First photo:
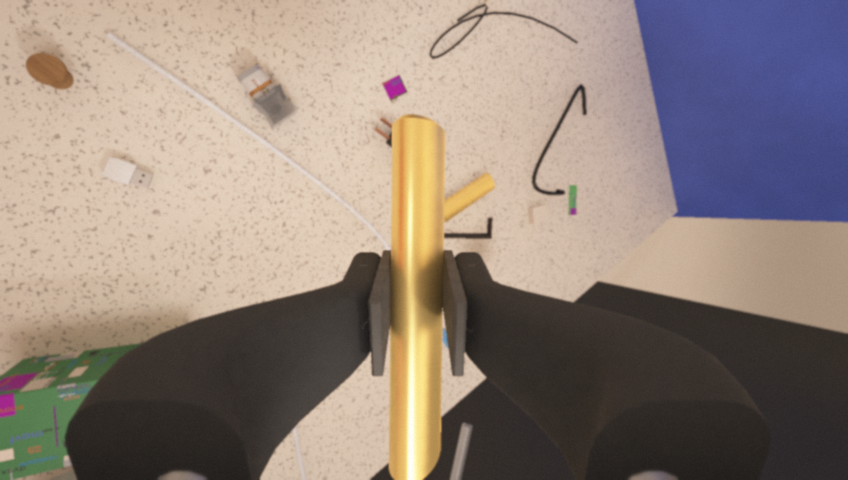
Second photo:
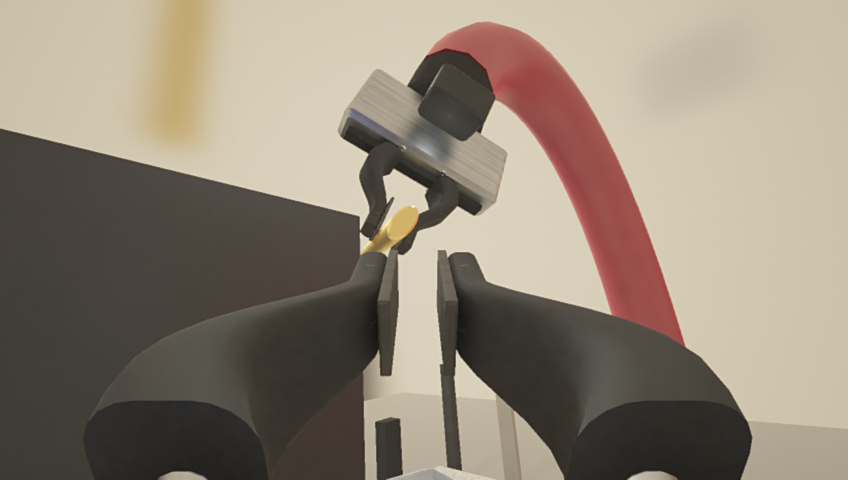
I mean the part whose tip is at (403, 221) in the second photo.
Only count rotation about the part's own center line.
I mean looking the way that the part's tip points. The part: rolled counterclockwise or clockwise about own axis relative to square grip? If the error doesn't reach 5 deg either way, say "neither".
counterclockwise
